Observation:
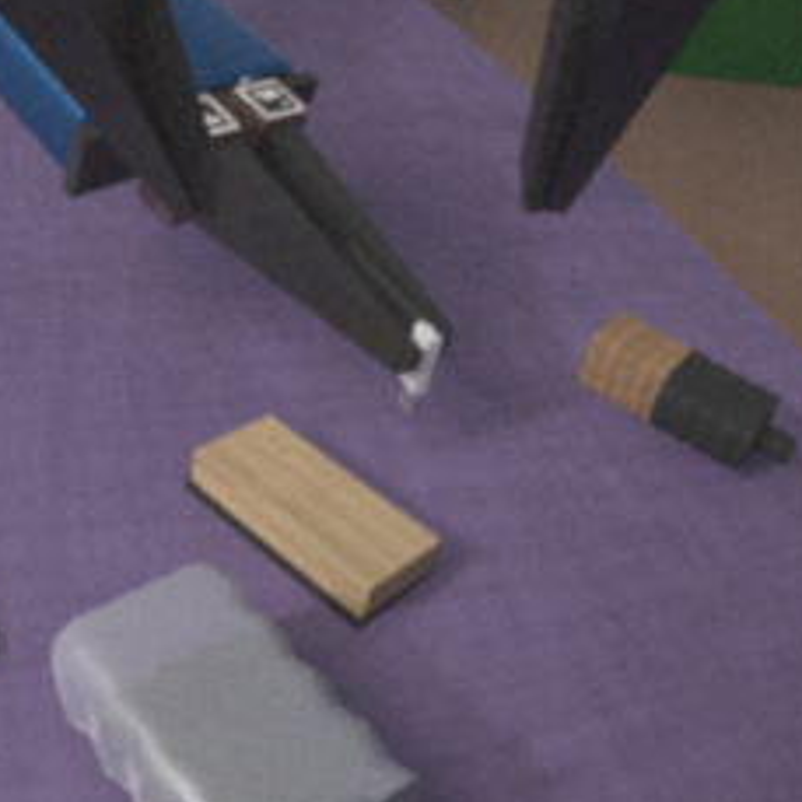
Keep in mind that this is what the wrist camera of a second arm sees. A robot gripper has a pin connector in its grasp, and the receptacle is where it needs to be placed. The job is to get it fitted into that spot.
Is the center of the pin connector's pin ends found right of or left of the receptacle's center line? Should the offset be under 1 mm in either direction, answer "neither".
Right

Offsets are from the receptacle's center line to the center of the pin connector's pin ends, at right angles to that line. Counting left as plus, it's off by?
-29.2 mm

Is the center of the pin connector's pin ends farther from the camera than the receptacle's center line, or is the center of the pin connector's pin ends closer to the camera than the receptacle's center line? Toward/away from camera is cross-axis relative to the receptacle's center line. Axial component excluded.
Farther

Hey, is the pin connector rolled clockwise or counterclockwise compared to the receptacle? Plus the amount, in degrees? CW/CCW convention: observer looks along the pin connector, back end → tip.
Unclear from this view: somewhere between 68° clockwise and 12° clockwise. A closer look or another angle would help.

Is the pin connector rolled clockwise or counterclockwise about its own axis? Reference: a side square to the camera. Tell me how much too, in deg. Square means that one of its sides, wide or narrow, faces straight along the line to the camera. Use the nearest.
Hard to tell from this view: somewhere between 12° counterclockwise and 68° counterclockwise. I'd look again from closer, or from another side.

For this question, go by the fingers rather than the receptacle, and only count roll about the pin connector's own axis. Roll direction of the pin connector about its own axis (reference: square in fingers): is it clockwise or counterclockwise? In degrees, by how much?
Hard to tell from this view: probably between 75° clockwise and 19° clockwise. I'd look again from closer, or from another side.

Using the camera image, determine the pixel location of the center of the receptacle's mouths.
[279, 443]

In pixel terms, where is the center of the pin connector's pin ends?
[403, 408]

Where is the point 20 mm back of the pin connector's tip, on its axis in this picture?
[425, 342]

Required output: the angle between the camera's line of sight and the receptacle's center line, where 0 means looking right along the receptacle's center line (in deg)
52°

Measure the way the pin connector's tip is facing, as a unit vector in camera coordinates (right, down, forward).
[-0.25, 0.84, 0.48]

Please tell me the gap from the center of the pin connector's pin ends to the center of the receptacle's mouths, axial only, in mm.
7.7 mm

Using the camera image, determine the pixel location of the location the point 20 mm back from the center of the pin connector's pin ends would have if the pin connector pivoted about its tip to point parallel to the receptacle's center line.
[420, 344]

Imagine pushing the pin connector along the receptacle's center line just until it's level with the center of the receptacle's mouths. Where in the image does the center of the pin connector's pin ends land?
[397, 431]
